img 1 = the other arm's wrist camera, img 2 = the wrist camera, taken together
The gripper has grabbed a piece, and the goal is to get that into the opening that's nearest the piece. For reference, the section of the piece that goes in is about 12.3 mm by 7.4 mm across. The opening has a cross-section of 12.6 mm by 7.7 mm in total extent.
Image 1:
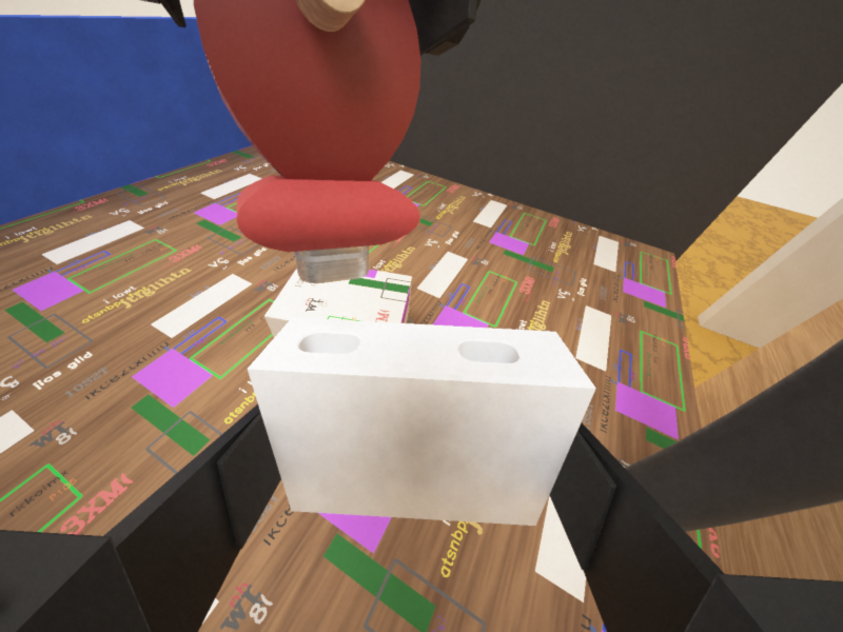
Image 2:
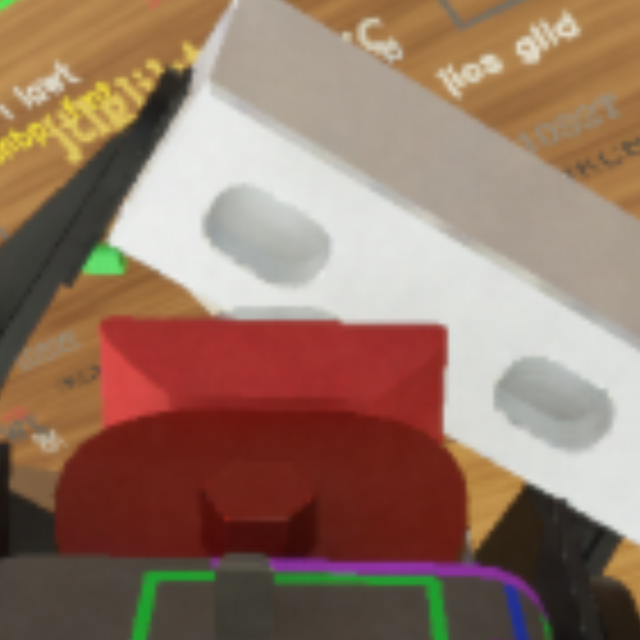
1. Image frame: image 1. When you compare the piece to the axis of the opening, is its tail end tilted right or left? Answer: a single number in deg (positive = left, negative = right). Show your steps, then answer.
Tip at [334, 274]
30 mm back along its center line: [315, 58]
If it were straight, that would be at [311, 57]
The difference has a component of 4.1 px right
At about 8.13 px/mm, that's 4.1 / 8.13 = 0.5 mm
Its tail end leans asin(0.5 / 30) = 1° that way, so its tip points left
So: -1
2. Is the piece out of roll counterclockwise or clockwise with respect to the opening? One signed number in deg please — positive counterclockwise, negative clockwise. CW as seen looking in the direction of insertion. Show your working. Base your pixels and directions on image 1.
Across its tip, its midline runs from [300, 278] to [365, 270]
Matched to the opening, that would run from [302, 272] to [367, 276]
So it's rolled about 31° counterclockwise
So: 31
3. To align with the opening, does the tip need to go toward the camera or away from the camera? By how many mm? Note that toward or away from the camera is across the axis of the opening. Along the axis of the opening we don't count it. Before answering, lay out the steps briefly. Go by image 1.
Image 1: tip at [334, 274], opening at [330, 341]
Image 2: tip at [278, 344], opening at [267, 237]
Let g be the gap along the axis, d the offset away from image 1's camera, and s the offset to the right in image 1
s ≈ 2.4 mm
In image 1 it looks 11.9 mm out along the axis: 0.84 g + 0.54 d - 0.01 s = 11.9
In image 2 it looks 8.8 mm out along the axis: 0.39 g - 0.92 d + 0.06 s = 8.8
Solving: g = 15.9 mm, d = -2.7 mm
So: Away, 2.7 mm
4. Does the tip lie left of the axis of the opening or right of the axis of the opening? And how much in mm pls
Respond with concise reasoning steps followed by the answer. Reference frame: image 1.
Tip at [334, 274], opening at [330, 341]
Gap along the axis ≈ 15.9 mm
Pushed straight in, it lands at [342, 346]
Its miss has a component of 11.8 px right
Scale that way ≈ 4.99 px/mm
Offset = 11.8 / 4.99 = 2.4 mm
So: Right, 2.4 mm
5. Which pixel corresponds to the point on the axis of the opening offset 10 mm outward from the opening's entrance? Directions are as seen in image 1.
[324, 299]
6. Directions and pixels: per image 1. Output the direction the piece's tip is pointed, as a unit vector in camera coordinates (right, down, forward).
[-0.06, 0.88, 0.47]
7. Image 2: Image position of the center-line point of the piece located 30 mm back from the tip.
[261, 575]
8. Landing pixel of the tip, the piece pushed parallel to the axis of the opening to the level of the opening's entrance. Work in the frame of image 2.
[286, 266]
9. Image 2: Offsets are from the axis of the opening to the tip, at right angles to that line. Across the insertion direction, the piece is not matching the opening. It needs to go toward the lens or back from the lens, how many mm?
Toward the lens, 2.7 mm.
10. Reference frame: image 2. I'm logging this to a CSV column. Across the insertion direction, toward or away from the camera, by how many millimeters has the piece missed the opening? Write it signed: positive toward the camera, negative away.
-2.7
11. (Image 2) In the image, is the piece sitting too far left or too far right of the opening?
Right
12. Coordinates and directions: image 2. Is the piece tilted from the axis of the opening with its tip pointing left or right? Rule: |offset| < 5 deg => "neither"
neither
